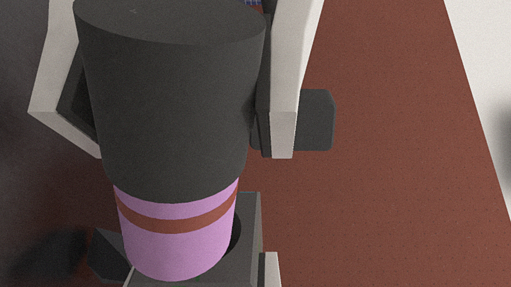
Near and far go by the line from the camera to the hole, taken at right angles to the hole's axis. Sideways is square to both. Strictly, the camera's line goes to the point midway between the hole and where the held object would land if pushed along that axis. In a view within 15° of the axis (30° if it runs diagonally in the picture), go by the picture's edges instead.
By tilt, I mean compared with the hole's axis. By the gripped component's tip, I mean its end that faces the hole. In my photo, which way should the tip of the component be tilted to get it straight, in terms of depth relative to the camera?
Toward the camera

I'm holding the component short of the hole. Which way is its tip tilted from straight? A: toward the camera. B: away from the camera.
B

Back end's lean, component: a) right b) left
a

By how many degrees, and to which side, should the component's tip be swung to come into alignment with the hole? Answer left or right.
9 degrees, right

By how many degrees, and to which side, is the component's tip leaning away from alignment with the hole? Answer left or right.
9 degrees, left

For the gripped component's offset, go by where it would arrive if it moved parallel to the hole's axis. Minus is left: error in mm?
-5.9 mm

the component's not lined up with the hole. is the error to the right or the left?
to the left

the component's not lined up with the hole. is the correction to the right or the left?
to the right

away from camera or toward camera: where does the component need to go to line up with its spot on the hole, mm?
away from camera, 16.6 mm

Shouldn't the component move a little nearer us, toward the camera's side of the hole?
No
